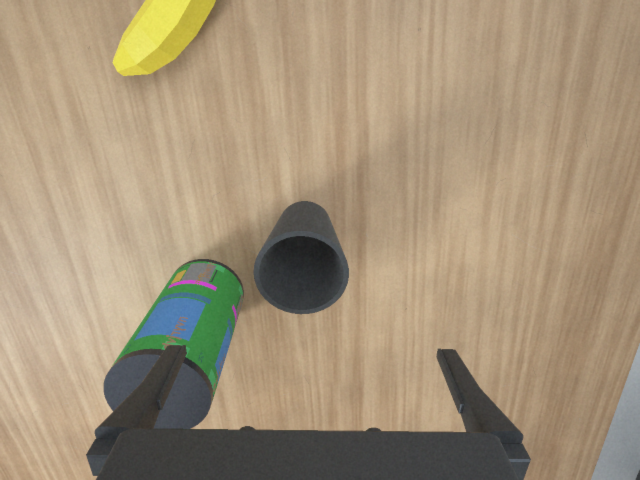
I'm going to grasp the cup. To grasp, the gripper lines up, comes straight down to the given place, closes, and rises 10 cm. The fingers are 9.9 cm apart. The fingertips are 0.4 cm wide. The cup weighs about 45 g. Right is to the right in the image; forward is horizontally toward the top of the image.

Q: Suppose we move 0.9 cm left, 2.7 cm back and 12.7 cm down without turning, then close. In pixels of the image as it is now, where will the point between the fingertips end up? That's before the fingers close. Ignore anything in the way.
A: (301, 261)

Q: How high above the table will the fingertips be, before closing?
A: 5.5 cm

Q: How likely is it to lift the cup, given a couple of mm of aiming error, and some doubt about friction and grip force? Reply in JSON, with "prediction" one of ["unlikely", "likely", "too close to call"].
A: {"prediction": "likely"}
